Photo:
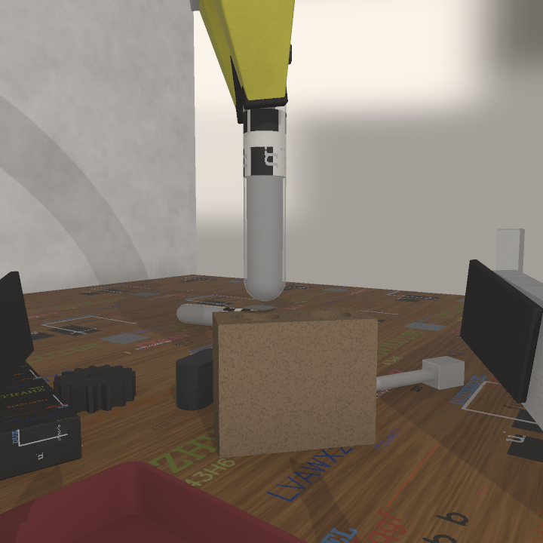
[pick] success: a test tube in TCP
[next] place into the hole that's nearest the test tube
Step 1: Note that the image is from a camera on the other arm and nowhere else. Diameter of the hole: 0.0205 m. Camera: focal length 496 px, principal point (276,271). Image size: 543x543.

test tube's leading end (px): (264,300)
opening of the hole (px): (257,316)
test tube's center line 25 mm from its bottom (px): (264,247)
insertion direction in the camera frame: [0.00, 1.00, 0.09]
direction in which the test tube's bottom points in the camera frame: [0.00, 1.00, 0.09]
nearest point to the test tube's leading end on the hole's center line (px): (257,302)
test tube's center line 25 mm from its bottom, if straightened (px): (264,247)
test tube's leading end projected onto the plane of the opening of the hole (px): (264,314)

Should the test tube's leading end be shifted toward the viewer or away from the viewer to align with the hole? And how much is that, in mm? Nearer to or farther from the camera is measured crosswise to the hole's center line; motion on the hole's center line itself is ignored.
Can't tell exactly from this view: probably between 7 mm toward and 4 mm away. I'd look again from closer, or from another side.

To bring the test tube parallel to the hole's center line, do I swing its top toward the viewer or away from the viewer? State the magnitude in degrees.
0°

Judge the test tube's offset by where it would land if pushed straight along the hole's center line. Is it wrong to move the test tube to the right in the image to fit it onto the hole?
Yes

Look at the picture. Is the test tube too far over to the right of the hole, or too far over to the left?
right
